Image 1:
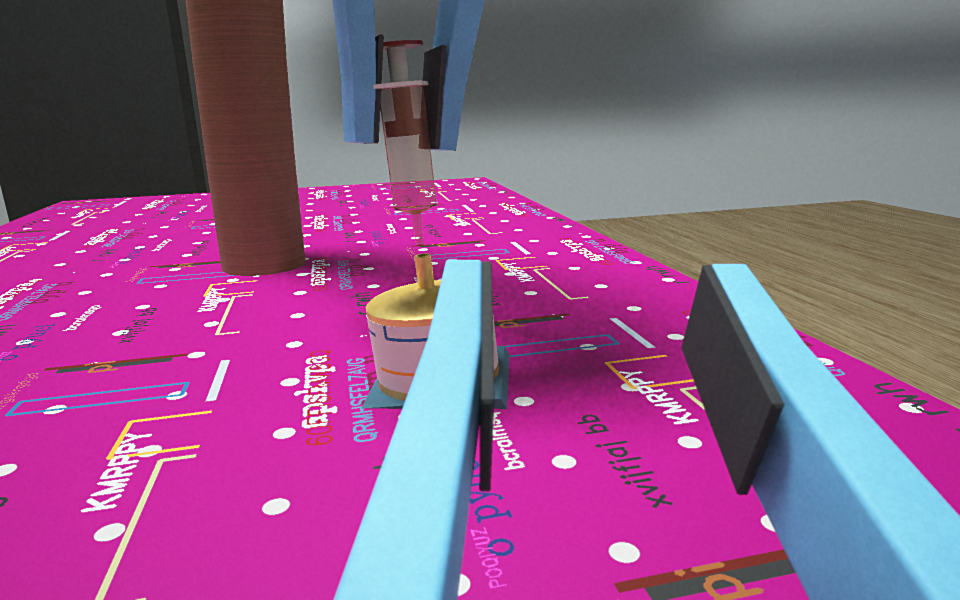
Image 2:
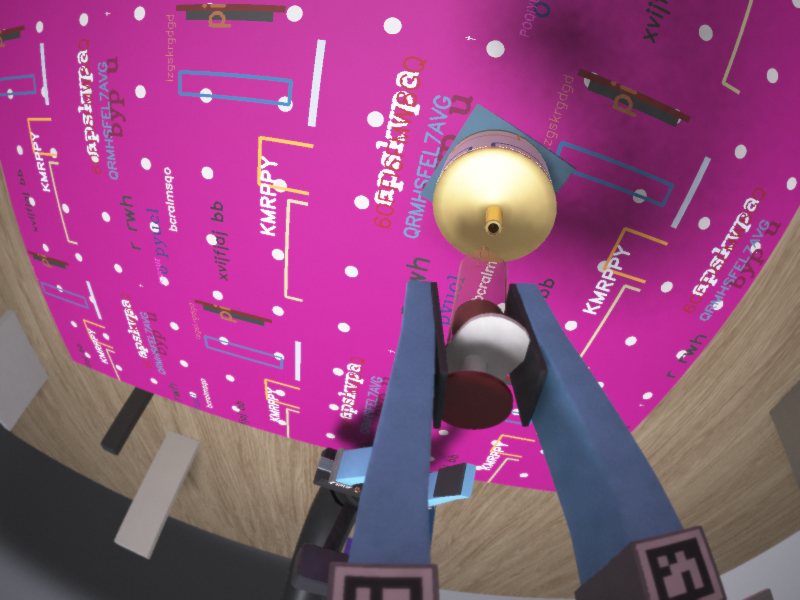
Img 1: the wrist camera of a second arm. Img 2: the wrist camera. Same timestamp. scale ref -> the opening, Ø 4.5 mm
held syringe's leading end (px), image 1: x=420, y=245
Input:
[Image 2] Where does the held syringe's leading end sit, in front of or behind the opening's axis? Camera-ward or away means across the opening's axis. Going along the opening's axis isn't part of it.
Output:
behind
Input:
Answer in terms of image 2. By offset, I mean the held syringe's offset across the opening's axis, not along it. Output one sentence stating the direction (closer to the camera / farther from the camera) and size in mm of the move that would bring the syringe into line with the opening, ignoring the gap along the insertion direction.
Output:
Move it 7.1 mm closer to the camera.
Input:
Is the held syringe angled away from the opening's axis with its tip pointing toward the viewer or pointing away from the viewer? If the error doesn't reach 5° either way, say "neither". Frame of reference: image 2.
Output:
neither
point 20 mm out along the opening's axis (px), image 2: x=491, y=251
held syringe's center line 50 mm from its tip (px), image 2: x=478, y=327
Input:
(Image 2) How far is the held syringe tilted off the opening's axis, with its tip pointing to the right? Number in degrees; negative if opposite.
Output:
-1
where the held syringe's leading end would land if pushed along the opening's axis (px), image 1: x=422, y=259
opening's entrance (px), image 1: x=422, y=255
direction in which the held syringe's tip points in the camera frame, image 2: [0.20, -0.59, 0.78]
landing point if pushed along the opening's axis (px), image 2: x=485, y=242
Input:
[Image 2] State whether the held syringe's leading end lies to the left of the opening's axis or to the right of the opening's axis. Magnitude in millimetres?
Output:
left, 2.9 mm
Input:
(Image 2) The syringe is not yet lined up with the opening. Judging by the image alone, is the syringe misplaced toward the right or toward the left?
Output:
Toward the left
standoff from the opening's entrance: 6.2 mm
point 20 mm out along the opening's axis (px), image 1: x=416, y=210
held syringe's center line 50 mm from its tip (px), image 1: x=405, y=125
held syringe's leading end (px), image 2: x=484, y=249
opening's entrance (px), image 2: x=493, y=228
